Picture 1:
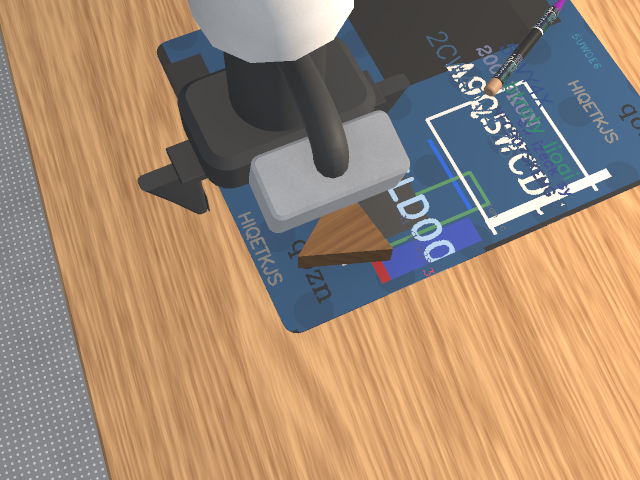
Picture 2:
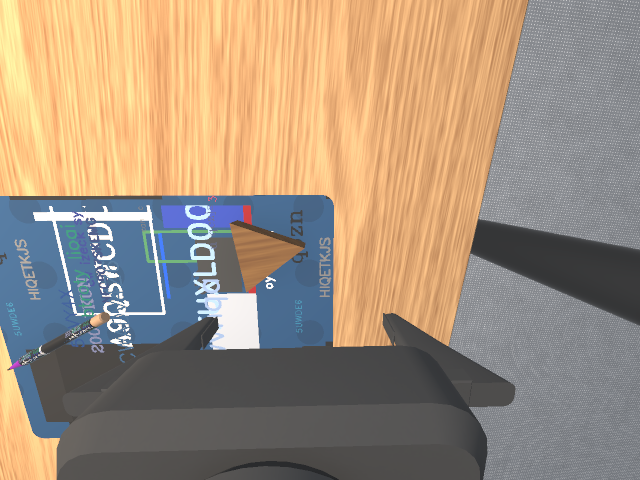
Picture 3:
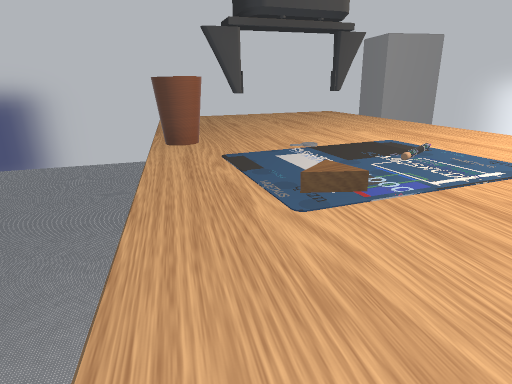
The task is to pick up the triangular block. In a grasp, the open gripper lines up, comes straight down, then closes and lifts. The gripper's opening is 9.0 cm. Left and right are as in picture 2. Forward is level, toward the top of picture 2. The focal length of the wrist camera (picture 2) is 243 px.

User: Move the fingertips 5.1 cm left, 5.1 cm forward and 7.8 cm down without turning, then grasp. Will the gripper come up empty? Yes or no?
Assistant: Yes
